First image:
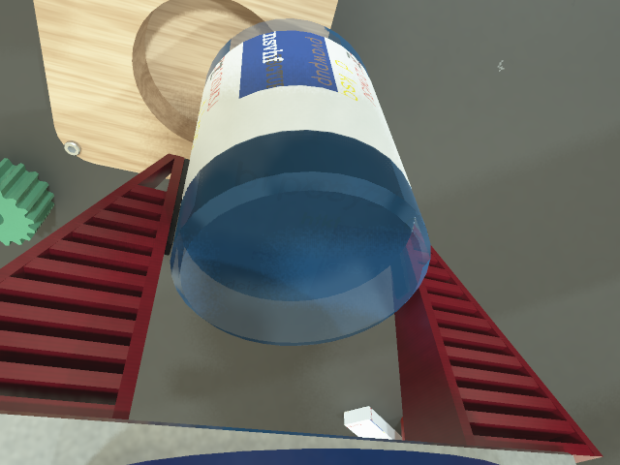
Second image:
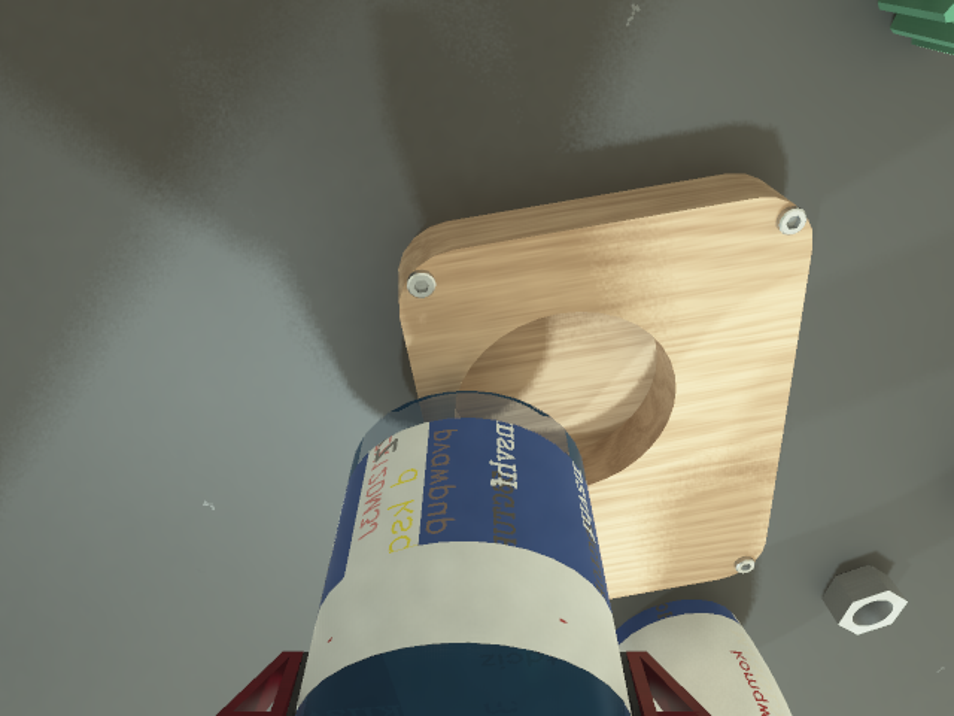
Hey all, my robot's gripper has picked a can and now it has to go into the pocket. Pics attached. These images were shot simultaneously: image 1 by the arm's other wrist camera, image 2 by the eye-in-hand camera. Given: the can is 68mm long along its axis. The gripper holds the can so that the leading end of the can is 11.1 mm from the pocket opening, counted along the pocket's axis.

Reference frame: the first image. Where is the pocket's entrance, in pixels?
(213, 80)
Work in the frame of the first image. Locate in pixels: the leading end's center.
(288, 102)
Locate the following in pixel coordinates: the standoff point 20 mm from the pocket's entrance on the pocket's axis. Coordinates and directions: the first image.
(200, 111)
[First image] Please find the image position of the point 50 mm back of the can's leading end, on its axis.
(298, 217)
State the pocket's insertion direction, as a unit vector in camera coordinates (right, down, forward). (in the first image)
[0.02, -0.68, 0.73]
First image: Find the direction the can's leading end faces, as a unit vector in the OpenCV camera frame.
[-0.08, -0.71, 0.70]
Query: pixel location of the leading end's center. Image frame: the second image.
(468, 477)
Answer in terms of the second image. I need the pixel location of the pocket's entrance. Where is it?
(566, 409)
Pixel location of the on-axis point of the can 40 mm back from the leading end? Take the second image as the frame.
(465, 652)
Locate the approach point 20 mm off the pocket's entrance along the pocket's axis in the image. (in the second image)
(588, 472)
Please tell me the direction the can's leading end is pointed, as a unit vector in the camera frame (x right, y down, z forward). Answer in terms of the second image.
[0.00, -0.55, 0.83]
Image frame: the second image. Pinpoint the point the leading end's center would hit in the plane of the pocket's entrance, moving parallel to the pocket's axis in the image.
(463, 443)
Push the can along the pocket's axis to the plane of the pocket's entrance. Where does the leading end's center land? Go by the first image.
(290, 85)
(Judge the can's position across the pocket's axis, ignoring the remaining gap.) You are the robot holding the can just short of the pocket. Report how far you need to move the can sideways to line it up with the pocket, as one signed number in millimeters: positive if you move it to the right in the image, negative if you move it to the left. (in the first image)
-23 mm
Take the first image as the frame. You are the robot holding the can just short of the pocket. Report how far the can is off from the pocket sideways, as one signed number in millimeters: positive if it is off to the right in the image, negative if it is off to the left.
+23 mm
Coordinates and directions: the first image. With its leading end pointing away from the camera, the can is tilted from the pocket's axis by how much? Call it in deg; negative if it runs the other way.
0
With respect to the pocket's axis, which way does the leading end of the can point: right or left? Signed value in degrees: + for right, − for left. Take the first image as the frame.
-6
